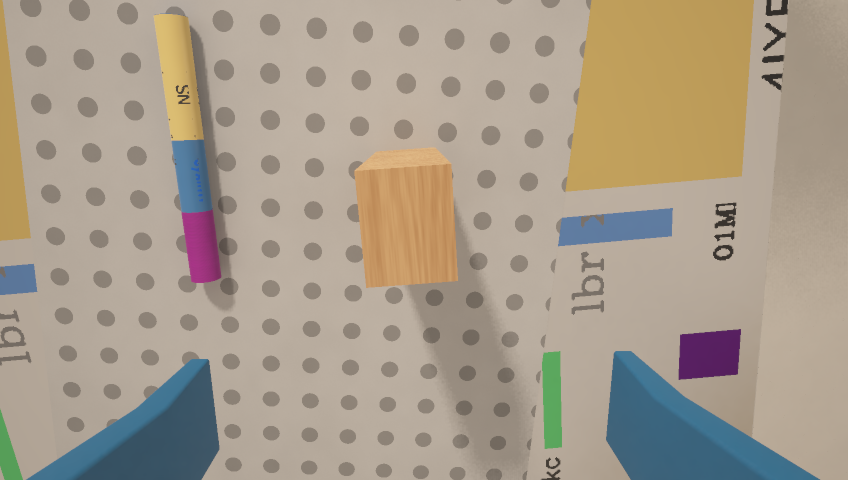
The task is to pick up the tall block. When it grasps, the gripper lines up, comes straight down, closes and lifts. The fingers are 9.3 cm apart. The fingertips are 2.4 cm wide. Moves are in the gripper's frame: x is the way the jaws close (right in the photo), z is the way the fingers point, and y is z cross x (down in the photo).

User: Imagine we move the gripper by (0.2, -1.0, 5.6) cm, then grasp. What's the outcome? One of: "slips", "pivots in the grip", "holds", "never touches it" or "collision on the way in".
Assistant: never touches it
